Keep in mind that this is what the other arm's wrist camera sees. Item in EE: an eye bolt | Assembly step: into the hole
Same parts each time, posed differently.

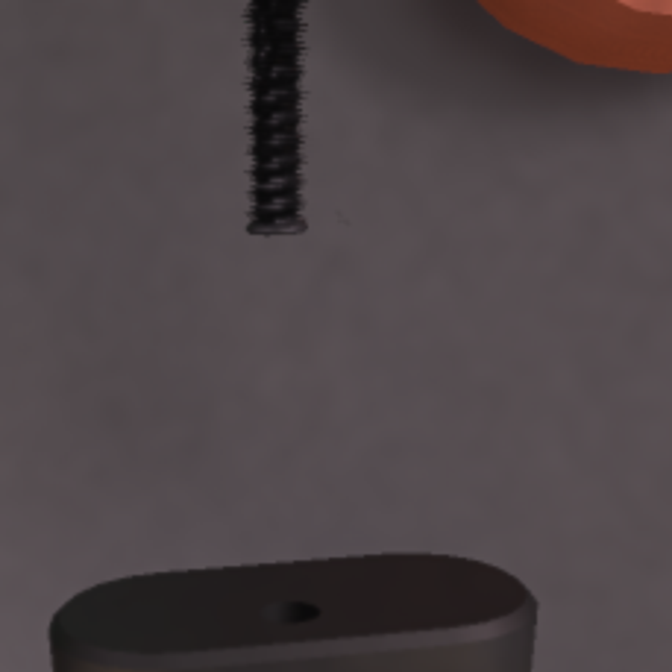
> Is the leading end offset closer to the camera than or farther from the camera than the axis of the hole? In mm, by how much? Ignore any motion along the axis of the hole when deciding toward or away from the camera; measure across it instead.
1.1 mm farther

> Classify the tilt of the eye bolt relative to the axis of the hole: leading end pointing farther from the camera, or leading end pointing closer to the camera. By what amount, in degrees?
1.6° farther

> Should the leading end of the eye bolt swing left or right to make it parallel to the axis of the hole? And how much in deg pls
0.3° right

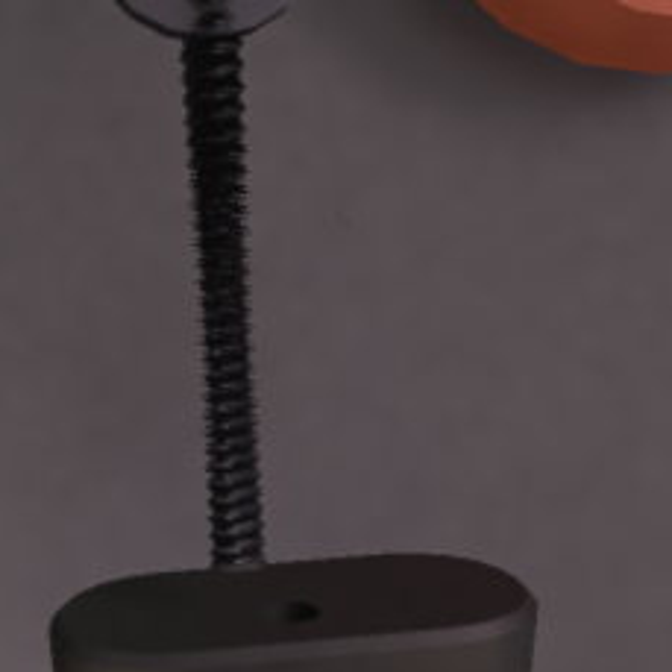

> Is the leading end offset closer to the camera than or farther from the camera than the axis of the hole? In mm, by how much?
0.8 mm closer

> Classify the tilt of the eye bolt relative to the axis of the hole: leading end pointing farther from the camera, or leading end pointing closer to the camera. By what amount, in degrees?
6.4° closer

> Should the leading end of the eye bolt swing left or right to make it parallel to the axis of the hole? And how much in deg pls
1.5° left

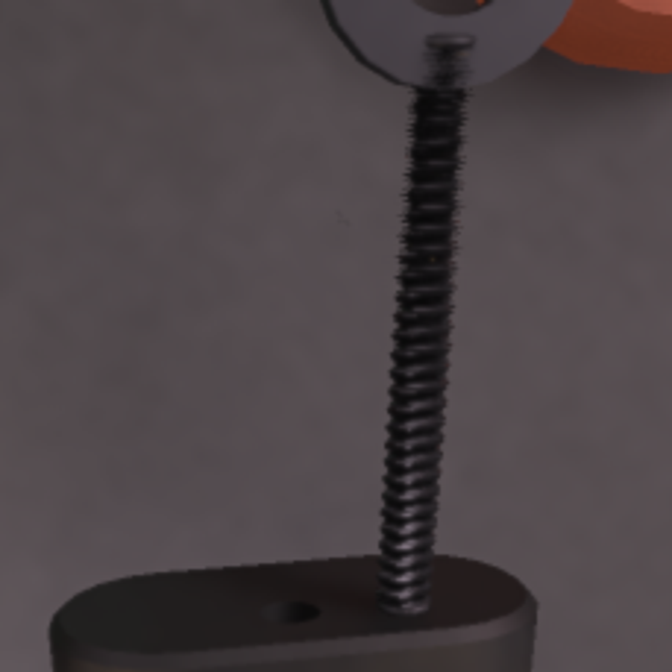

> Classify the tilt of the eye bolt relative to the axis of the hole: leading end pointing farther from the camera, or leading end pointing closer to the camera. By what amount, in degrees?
1.2° farther

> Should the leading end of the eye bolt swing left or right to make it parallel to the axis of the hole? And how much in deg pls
1.6° right

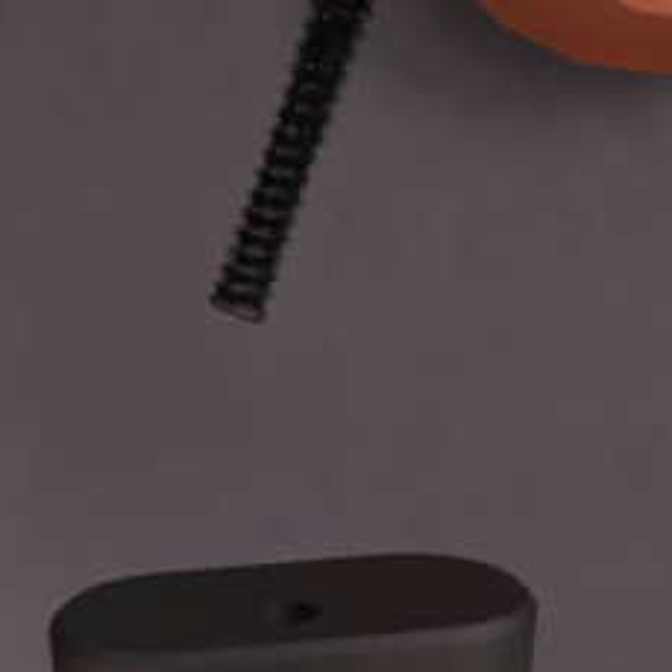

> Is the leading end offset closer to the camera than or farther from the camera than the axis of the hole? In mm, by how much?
0.9 mm farther

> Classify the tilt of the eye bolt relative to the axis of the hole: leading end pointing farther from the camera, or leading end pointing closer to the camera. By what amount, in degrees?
1.3° farther

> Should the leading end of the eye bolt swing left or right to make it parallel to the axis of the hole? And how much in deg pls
21.8° right

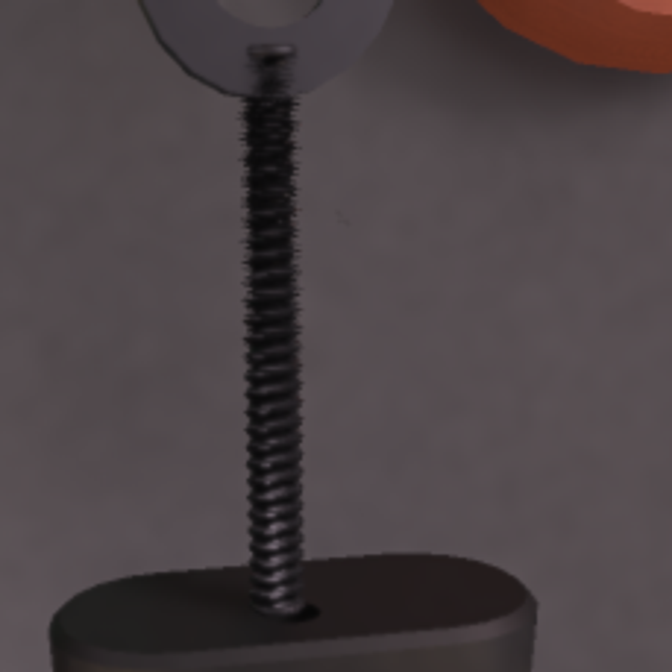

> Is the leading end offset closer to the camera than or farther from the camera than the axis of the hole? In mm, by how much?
0.4 mm farther

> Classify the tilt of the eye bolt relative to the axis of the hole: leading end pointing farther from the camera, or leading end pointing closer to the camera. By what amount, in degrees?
0.9° closer

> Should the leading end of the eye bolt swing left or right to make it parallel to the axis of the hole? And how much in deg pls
0.2° left

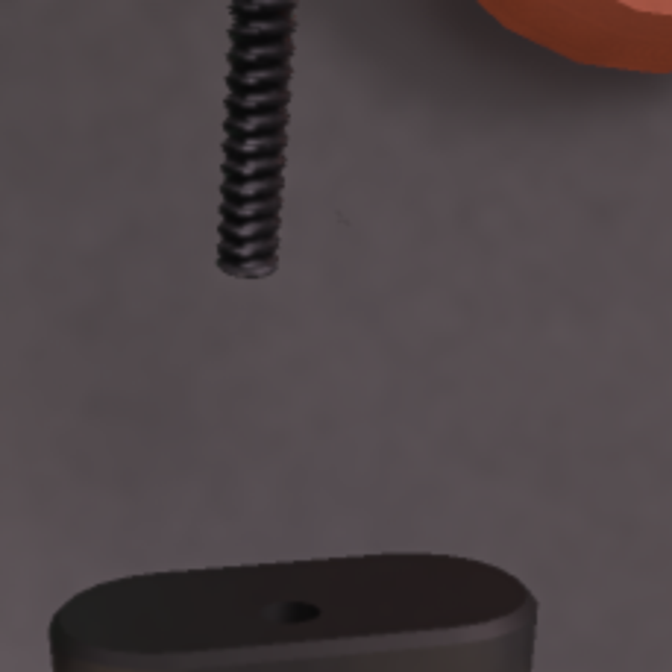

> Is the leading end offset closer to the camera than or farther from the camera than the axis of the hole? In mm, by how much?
0.4 mm farther

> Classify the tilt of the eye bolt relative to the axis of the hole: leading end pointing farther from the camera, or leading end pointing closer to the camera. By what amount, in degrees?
13.9° farther

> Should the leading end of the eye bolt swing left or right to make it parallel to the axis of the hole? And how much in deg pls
5.4° right

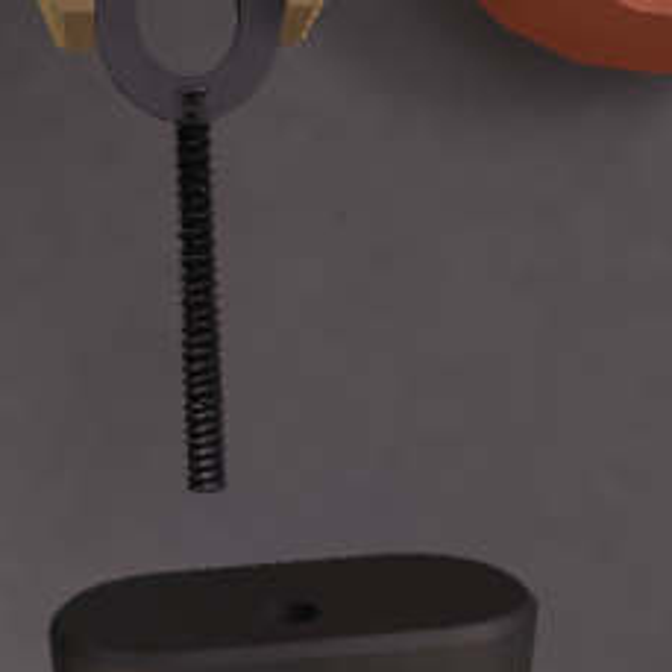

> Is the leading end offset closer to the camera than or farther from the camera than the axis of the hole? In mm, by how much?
33.7 mm farther

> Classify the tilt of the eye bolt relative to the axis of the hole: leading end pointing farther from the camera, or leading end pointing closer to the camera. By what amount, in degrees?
0.0°

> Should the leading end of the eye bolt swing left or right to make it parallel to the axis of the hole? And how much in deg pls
0.0°
